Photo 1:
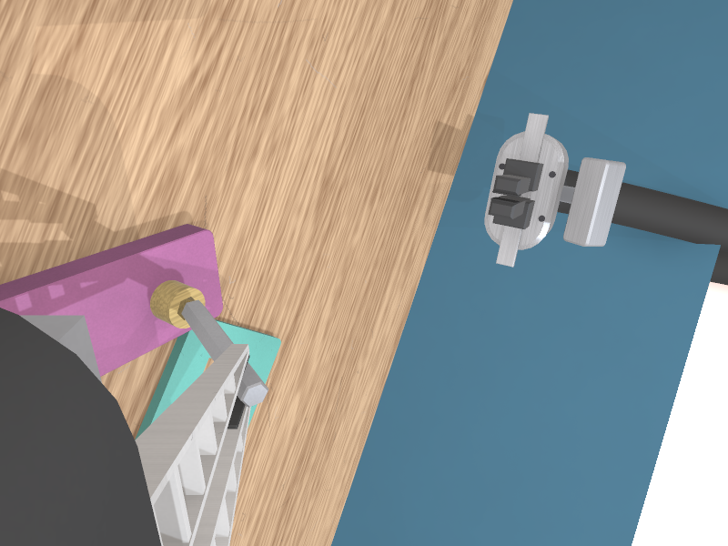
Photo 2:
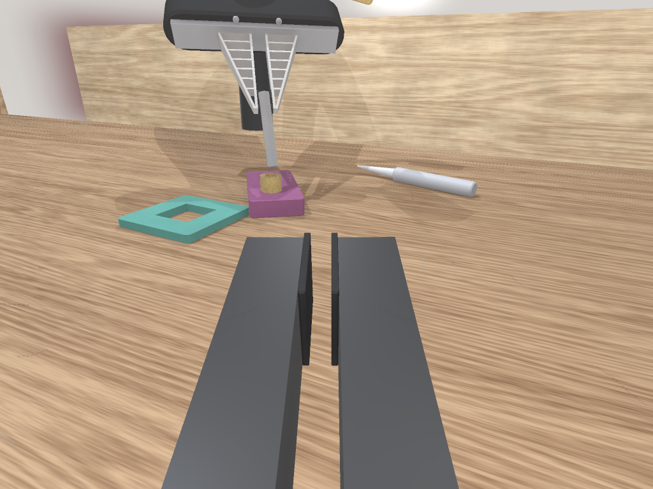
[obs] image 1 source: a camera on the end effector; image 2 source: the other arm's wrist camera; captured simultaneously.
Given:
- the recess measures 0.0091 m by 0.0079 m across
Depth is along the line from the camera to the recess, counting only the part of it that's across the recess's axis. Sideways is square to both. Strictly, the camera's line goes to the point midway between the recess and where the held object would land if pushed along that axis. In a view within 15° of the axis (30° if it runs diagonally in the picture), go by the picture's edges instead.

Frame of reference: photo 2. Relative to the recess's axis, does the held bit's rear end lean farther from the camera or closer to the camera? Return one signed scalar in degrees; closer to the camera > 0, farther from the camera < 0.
-19
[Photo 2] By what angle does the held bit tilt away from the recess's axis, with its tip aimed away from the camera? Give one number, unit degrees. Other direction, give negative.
-19
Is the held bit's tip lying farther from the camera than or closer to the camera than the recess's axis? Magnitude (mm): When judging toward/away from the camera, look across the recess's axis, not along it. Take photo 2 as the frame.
Farther, 1.6 mm
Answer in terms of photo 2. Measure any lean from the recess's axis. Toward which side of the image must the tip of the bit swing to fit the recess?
Left
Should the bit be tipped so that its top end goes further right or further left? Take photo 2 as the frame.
right
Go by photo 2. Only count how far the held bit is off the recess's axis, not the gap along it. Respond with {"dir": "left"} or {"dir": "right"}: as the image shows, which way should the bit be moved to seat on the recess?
{"dir": "left"}
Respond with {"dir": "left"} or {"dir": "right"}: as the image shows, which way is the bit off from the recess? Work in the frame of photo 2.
{"dir": "right"}
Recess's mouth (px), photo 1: (187, 308)
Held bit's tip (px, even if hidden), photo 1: (193, 309)
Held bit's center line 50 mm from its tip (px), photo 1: (250, 389)
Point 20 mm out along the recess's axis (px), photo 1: (224, 324)
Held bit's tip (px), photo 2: (272, 167)
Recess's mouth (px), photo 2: (270, 175)
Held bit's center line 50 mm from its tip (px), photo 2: (264, 96)
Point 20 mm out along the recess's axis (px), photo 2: (269, 147)
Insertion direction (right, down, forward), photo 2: [-0.02, 0.91, 0.41]
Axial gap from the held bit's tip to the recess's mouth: 5.5 mm
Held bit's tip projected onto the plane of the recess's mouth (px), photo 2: (273, 174)
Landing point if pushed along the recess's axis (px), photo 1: (183, 305)
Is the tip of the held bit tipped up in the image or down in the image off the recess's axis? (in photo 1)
Up
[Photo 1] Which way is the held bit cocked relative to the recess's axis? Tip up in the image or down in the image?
Up
